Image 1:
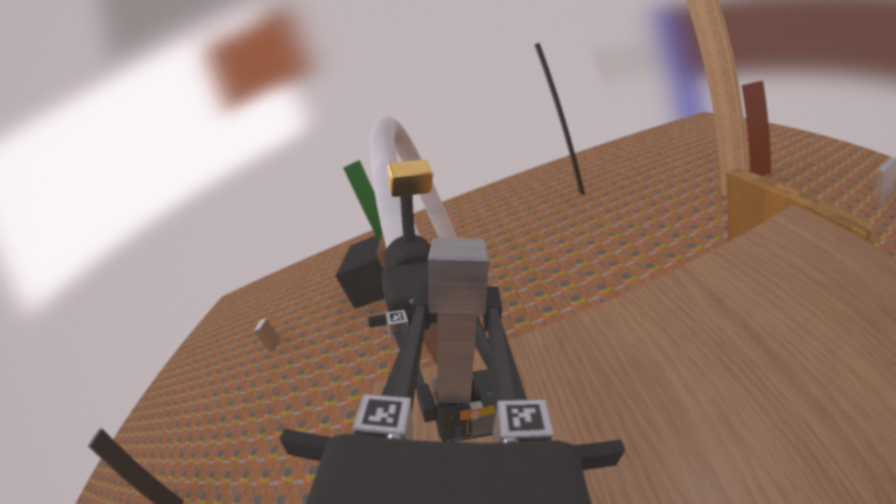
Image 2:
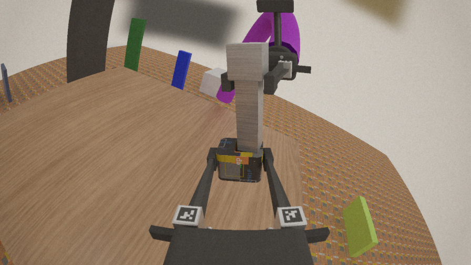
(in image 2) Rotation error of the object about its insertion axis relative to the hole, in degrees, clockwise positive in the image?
+13
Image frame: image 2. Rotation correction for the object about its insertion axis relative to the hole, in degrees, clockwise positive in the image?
-13
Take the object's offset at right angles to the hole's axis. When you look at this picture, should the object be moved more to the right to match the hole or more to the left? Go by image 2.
left
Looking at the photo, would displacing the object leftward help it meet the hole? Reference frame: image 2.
Yes
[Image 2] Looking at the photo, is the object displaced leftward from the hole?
No
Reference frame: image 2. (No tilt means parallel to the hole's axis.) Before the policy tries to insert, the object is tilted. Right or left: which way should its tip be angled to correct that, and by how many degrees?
Left, 2 degrees
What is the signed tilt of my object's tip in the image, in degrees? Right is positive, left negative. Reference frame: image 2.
2°
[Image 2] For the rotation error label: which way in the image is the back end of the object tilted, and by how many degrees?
Left, 2°
